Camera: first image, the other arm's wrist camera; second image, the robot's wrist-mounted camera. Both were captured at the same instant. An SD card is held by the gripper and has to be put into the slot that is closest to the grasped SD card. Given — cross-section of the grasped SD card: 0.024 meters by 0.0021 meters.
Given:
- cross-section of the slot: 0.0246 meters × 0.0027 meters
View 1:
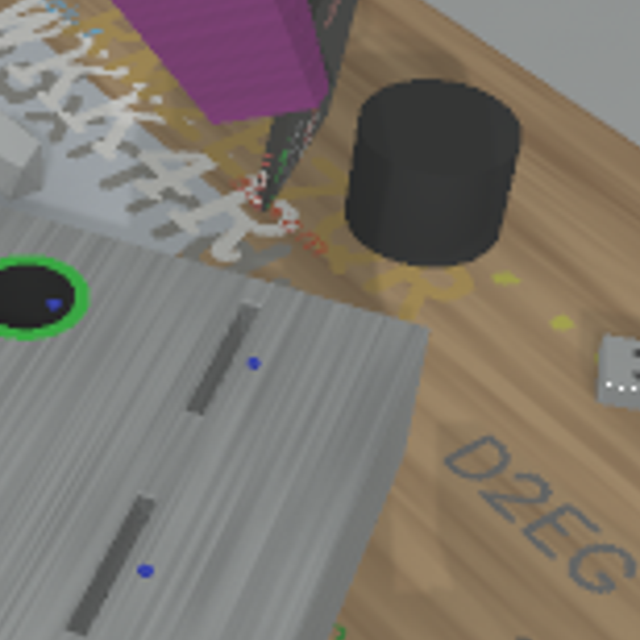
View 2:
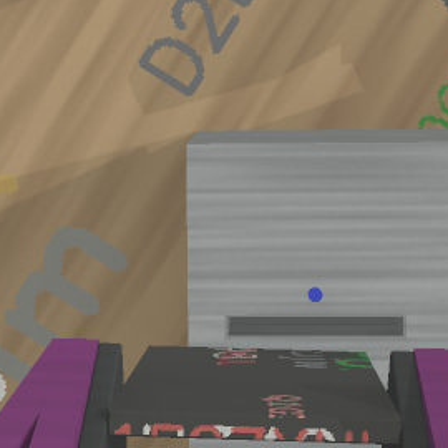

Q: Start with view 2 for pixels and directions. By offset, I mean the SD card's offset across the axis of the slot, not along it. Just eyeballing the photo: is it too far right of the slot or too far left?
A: It's too far left.
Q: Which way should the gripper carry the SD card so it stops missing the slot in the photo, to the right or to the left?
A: It should carry it to the right.
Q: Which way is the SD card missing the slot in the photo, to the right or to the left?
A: It's missing it to the left.
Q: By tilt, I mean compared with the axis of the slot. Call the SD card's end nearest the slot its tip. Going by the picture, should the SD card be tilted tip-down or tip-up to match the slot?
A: tip-up
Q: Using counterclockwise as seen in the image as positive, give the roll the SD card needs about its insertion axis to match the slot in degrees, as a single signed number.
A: 1.8
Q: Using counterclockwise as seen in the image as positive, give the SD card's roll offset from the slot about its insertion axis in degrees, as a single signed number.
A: -1.8
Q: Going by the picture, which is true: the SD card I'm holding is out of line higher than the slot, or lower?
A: higher
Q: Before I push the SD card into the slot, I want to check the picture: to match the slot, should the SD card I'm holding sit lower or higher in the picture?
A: lower
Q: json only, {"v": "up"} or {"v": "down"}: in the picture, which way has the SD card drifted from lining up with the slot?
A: {"v": "up"}
